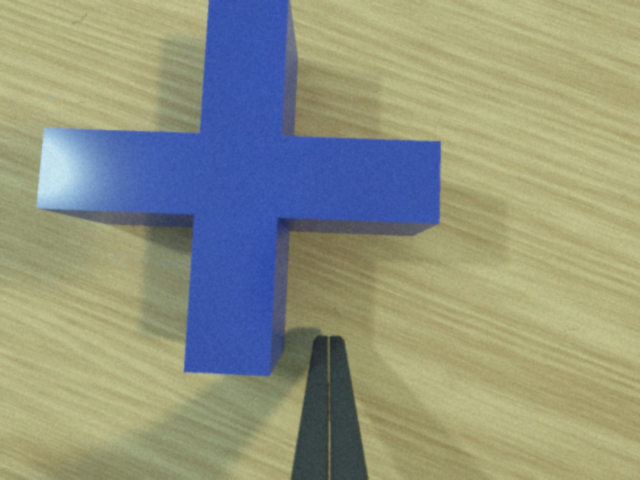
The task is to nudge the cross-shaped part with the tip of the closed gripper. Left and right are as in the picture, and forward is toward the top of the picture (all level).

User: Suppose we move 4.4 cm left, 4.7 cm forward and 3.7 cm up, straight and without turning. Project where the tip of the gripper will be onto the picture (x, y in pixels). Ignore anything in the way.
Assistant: [97, 119]

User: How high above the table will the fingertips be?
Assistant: 4.4 cm

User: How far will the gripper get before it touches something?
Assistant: About 1.2 cm
